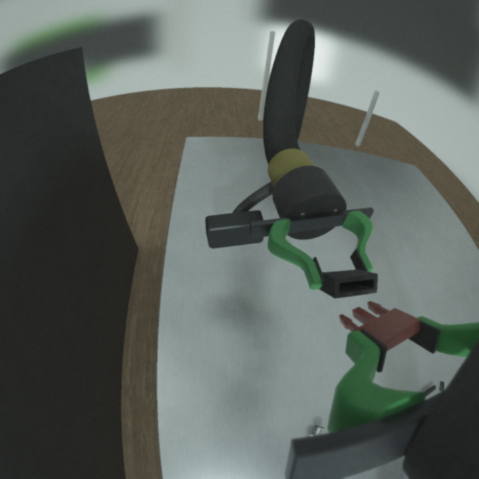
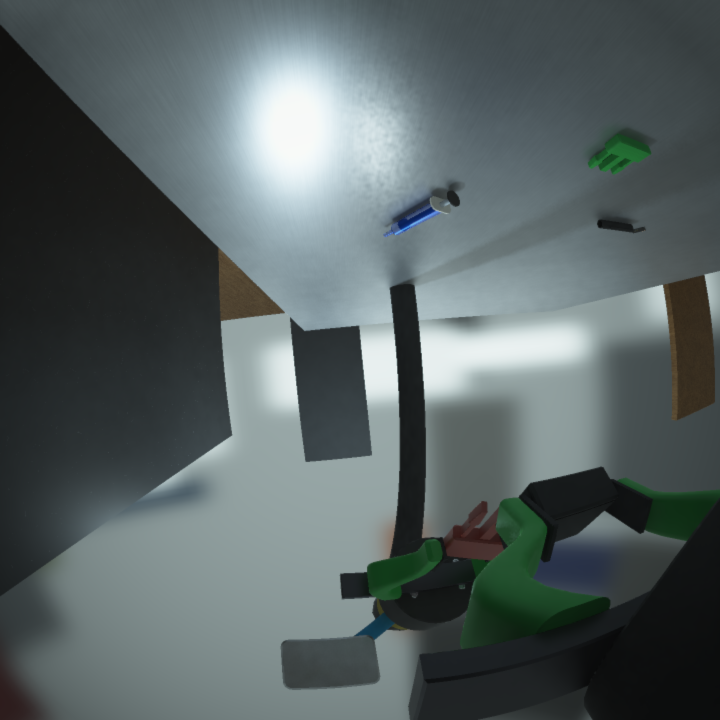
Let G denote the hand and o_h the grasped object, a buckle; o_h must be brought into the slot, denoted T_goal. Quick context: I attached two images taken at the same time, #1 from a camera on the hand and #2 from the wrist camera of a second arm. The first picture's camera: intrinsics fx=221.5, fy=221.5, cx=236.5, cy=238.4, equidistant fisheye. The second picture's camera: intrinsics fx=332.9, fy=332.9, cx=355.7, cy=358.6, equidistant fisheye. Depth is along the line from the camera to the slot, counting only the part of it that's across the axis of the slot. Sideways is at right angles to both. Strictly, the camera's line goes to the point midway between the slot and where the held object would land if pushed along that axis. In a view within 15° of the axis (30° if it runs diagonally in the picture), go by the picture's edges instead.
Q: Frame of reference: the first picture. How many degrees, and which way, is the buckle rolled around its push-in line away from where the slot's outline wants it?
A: 17° counterclockwise.
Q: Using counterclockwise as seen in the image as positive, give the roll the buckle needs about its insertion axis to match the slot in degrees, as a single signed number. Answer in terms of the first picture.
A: -17
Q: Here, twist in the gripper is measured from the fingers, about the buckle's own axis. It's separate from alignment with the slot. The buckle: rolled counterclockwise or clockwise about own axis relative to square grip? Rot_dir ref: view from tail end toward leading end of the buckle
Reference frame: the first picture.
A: counterclockwise
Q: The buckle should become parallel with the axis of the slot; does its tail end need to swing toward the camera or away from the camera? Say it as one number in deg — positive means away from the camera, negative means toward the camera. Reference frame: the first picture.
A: 2
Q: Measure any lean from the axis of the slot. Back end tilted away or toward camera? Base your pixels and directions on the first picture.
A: toward
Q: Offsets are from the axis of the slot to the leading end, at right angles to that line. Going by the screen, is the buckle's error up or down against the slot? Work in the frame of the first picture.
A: The error is down on the screen.
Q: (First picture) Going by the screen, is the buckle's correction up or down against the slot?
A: The correction is up on the screen.
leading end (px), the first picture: (355, 311)
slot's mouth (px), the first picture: (357, 285)
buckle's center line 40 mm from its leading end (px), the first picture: (388, 332)
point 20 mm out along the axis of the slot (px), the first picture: (372, 291)
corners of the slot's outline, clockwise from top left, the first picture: (339, 282), (374, 278), (373, 288), (338, 293)
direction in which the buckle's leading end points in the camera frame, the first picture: [0.04, 0.01, 1.00]
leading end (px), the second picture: (507, 509)
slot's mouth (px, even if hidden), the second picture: (538, 530)
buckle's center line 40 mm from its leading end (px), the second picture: (473, 545)
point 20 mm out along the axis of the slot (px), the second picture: (517, 549)
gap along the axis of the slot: 8.4 mm
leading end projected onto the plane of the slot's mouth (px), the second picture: (516, 500)
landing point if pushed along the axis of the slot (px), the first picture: (350, 308)
